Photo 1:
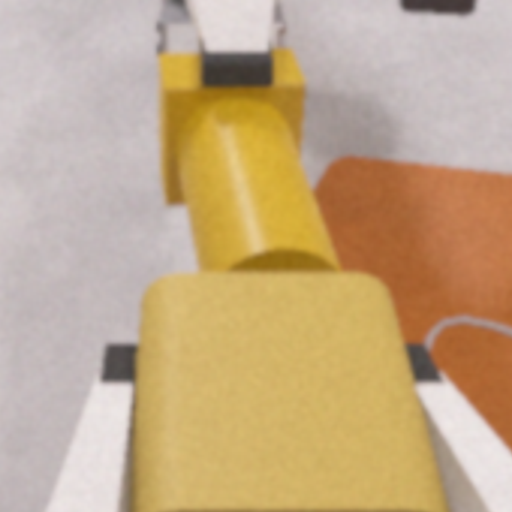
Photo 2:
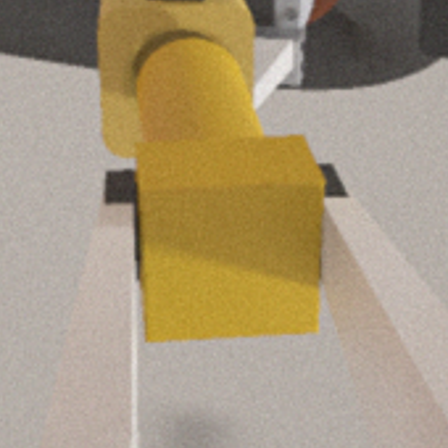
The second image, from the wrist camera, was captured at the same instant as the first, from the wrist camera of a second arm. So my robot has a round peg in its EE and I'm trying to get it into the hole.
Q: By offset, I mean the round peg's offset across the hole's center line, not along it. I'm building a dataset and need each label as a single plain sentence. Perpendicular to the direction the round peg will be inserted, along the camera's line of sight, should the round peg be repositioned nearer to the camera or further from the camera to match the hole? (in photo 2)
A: It should be repositioned further from the camera.

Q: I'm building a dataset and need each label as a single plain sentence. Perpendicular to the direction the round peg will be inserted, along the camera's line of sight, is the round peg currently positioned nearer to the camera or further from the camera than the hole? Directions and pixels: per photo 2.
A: It is positioned nearer to the camera.

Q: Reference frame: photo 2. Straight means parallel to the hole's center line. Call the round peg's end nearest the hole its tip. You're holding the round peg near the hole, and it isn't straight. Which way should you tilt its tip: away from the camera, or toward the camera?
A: away

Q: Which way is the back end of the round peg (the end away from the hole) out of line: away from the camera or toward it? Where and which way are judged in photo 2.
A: Away from the camera

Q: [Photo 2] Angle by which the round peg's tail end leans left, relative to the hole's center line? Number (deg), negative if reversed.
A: -2

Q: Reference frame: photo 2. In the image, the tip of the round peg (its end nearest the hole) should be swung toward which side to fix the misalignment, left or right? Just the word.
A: right

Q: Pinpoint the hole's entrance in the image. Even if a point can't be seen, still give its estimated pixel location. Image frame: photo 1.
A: (267, 364)

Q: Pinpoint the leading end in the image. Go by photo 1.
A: (277, 306)

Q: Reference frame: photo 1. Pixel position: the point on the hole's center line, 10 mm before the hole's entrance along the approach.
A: (263, 325)

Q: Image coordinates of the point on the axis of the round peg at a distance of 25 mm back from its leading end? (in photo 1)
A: (254, 221)

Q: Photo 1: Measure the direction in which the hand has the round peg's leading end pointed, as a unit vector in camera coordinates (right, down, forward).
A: [0.10, 0.50, -0.86]

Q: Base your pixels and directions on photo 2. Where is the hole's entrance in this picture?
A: (180, 79)

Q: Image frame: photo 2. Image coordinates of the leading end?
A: (189, 87)

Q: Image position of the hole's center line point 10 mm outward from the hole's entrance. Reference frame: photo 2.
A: (182, 93)

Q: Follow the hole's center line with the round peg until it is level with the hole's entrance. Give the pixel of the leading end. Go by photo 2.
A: (186, 70)

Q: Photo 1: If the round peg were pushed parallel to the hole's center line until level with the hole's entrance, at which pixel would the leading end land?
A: (283, 356)
